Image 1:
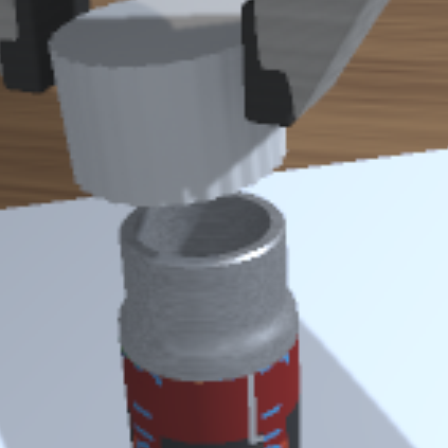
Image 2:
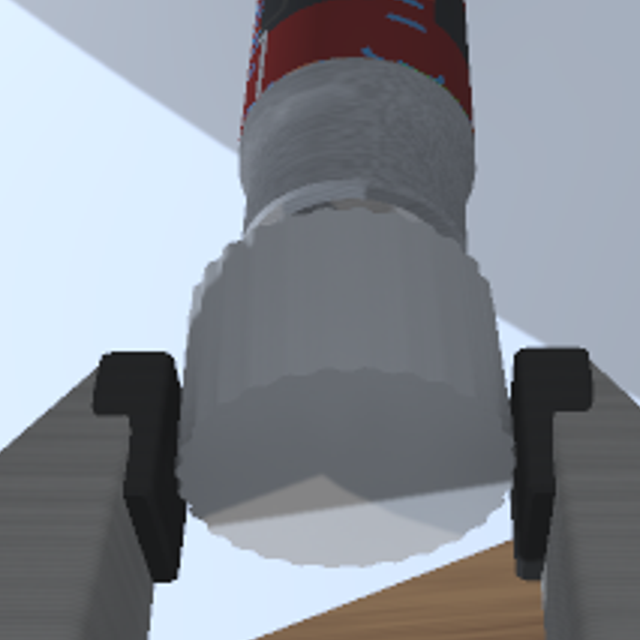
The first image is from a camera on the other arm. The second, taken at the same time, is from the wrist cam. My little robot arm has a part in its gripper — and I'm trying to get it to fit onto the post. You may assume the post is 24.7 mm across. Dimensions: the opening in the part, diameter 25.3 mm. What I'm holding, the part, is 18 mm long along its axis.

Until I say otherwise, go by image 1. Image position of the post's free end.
x=202, y=223
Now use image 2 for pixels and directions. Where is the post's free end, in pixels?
x=354, y=267
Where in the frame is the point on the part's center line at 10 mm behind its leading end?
x=345, y=401
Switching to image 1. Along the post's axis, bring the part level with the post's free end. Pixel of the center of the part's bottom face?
x=185, y=243
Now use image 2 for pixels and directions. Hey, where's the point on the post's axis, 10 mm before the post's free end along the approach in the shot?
x=352, y=338
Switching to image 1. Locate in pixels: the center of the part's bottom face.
x=179, y=158
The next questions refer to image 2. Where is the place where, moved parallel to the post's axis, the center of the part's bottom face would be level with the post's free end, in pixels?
x=346, y=224
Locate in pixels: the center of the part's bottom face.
x=342, y=321
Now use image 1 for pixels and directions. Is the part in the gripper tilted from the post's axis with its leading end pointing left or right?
right
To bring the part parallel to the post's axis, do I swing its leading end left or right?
left
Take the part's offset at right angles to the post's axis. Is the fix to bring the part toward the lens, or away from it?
Away from the lens, 6 mm.
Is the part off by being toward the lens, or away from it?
Toward the lens, 6 mm.
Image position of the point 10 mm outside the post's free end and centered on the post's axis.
x=198, y=161
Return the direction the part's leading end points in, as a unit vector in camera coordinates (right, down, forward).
[0.12, 0.84, 0.52]
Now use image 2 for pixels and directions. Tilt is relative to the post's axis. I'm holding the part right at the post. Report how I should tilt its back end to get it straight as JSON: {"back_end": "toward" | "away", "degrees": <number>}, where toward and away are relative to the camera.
{"back_end": "away", "degrees": 2}
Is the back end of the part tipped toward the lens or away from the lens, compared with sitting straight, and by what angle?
Toward the lens, 2°
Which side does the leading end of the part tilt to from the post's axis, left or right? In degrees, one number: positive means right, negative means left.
-3
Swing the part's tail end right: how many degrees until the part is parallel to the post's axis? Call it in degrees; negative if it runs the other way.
-3
